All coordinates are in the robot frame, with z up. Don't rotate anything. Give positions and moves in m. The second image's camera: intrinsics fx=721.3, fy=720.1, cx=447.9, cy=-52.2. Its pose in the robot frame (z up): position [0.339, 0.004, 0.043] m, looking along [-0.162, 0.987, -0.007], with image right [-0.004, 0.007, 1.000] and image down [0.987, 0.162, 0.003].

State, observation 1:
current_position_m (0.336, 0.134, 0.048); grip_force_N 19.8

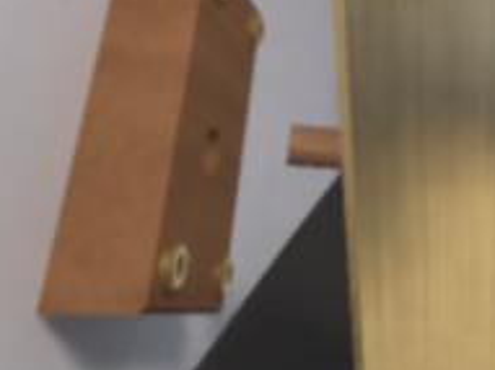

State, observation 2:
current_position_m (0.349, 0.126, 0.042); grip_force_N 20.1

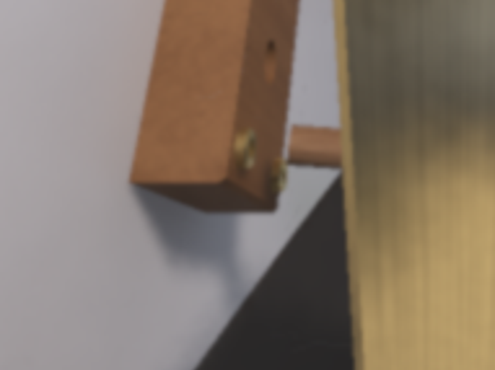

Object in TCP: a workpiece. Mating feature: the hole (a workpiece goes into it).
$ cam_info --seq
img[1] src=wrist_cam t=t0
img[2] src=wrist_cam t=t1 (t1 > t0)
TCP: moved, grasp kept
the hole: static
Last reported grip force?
20.1 N
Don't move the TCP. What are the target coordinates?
(0.349, 0.126, 0.042)
